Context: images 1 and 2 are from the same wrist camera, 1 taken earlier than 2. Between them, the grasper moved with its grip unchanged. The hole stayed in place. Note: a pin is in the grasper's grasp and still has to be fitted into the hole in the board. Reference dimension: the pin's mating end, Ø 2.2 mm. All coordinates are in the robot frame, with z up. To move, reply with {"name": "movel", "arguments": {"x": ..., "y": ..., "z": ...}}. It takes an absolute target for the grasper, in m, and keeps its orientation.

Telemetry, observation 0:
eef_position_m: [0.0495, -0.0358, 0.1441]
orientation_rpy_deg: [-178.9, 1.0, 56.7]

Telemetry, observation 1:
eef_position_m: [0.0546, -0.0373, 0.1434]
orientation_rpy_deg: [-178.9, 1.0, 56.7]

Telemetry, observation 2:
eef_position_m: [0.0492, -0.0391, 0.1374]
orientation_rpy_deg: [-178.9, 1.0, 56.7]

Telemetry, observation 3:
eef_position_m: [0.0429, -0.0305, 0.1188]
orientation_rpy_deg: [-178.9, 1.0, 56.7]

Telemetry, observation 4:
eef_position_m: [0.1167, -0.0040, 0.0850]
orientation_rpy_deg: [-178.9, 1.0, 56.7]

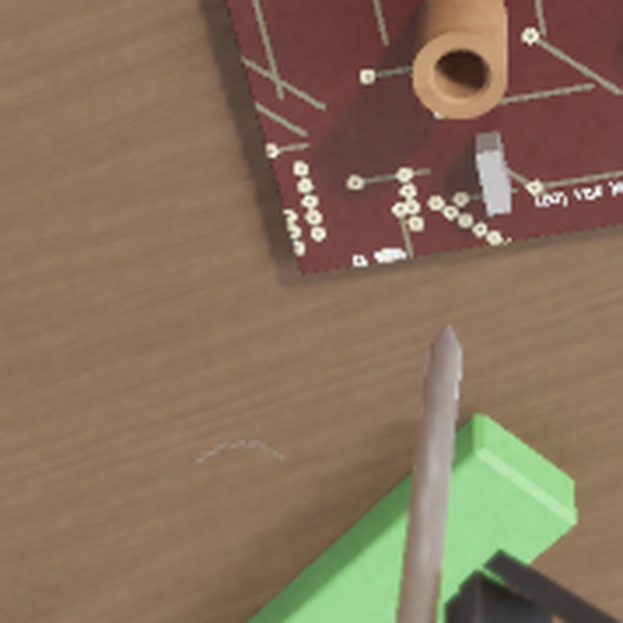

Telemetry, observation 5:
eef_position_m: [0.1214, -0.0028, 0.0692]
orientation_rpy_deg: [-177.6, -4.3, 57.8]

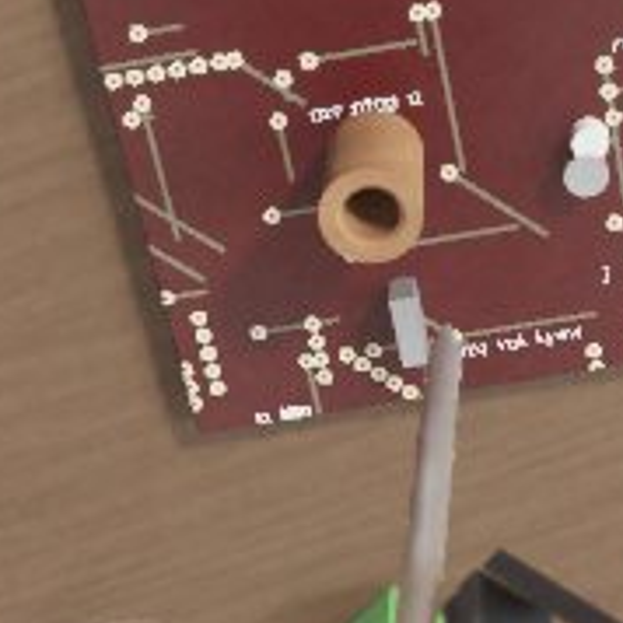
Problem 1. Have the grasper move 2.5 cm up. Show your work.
Now at [0.1214, -0.0028, 0.0692]
Move by [0.0000, 0.0000, 0.0250]
x: 0.1214 + 0.0000 = 0.1214
y: -0.0028 + 0.0000 = -0.0028
z: 0.0692 + 0.0250 = 0.0942
So: {"name": "movel", "arguments": {"x": 0.1214, "y": -0.0028, "z": 0.0942}}
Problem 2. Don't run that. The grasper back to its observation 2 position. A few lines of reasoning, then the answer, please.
Now at [0.1214, -0.0028, 0.0692]
Move by [-0.0722, -0.0363, 0.0682]
x: 0.1214 - 0.0722 = 0.0492
y: -0.0028 - 0.0363 = -0.0391
z: 0.0692 + 0.0682 = 0.1374
So: {"name": "movel", "arguments": {"x": 0.0492, "y": -0.0391, "z": 0.1374}}
